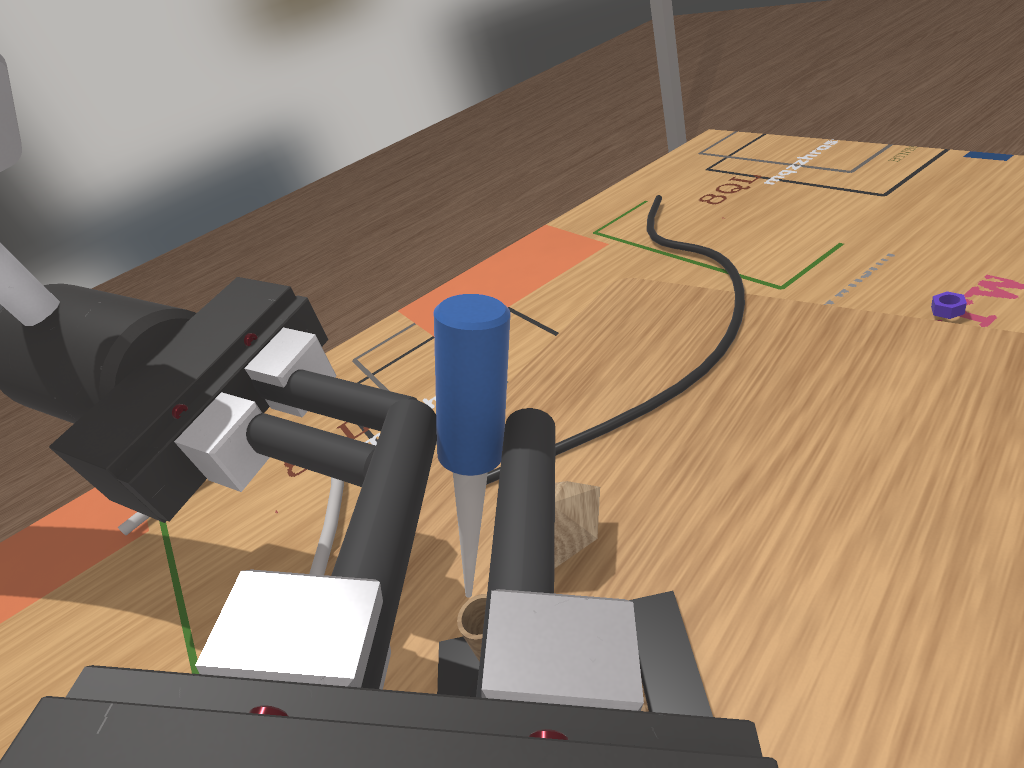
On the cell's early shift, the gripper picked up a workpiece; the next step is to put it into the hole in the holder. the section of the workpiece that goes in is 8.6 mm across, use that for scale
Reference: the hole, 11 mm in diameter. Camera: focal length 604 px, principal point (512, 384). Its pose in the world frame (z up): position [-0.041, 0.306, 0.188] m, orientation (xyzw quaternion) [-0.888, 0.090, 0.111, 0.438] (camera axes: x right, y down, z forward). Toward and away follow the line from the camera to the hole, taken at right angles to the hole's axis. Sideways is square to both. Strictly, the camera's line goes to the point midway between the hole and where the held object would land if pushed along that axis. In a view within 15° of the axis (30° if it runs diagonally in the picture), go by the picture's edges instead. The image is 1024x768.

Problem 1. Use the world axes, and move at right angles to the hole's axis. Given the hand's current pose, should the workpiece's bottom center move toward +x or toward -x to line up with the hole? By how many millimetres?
0 mm
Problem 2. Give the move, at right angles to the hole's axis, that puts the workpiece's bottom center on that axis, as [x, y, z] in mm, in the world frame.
[-0.3, 0.4, 0.0]
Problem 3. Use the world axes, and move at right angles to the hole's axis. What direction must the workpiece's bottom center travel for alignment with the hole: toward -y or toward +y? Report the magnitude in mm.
0 mm
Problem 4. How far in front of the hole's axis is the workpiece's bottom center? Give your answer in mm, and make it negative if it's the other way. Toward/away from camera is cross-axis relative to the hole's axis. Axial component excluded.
0
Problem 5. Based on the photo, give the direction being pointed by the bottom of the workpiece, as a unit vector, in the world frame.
[-0.32, -0.07, -0.94]
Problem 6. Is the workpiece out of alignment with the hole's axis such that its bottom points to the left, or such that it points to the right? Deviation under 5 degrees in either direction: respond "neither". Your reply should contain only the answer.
Left
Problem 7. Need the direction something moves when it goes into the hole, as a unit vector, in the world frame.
[0.00, 0.00, -1.00]
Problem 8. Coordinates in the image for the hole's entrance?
(480, 615)
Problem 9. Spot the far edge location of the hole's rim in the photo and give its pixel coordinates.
(472, 601)
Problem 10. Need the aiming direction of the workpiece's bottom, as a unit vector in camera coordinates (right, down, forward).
[-0.05, 0.84, 0.54]
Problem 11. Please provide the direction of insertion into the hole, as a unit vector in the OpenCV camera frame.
[0.28, 0.76, 0.59]
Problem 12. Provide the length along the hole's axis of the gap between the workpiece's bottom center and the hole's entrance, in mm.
11 mm
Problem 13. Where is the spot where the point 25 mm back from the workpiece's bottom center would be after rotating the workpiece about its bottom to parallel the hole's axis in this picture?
(435, 538)
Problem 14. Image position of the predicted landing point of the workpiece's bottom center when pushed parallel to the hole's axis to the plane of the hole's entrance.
(481, 616)
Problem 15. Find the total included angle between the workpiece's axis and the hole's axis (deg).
19 degrees
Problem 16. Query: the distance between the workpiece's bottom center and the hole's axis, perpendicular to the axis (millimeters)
0 mm
